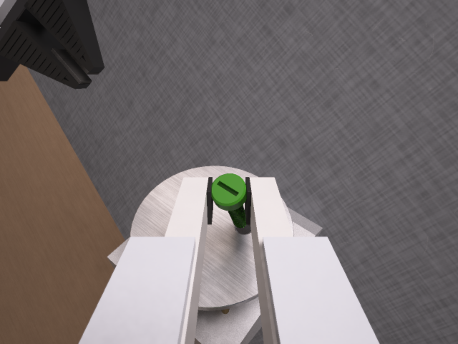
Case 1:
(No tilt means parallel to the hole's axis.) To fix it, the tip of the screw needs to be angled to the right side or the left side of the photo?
It needs to be angled to the left side.
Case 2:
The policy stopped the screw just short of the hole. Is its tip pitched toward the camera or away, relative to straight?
Its tip is pitched away from the camera.
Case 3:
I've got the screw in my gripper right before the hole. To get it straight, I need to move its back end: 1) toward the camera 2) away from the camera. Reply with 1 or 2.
2
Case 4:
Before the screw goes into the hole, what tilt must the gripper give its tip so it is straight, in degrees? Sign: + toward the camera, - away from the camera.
+14°
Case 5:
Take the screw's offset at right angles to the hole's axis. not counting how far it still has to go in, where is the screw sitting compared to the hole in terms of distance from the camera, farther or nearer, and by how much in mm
nearer, 1 mm
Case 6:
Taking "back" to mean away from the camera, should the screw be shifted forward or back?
back
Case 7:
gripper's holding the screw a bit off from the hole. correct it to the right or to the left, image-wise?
to the right
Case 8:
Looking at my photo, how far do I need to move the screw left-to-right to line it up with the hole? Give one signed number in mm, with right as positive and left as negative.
+2 mm
